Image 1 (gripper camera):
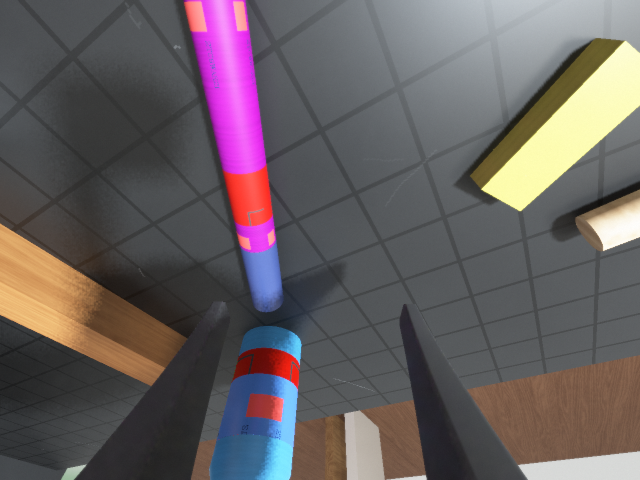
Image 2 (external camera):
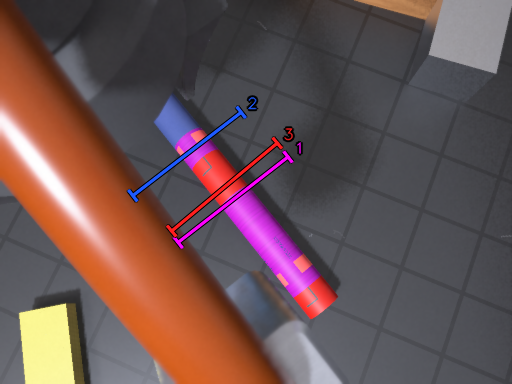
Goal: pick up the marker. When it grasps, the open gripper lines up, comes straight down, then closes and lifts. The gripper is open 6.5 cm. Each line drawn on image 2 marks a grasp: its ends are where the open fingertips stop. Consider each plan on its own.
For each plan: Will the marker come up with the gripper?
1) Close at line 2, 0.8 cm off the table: Yes.
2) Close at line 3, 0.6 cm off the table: Yes.
